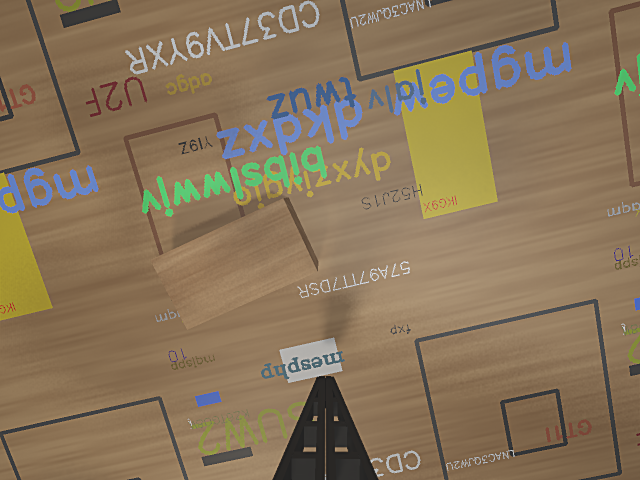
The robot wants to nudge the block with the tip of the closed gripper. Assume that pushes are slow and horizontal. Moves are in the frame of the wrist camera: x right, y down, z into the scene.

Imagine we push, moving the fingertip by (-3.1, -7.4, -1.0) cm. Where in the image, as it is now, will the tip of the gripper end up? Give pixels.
(253, 217)

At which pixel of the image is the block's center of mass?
(239, 260)

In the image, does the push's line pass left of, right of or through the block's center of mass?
Right of it

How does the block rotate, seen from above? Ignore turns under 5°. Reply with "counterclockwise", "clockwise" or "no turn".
counterclockwise

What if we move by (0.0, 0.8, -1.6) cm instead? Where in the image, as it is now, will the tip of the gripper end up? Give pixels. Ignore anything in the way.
(326, 415)

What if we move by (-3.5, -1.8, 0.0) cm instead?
(248, 341)
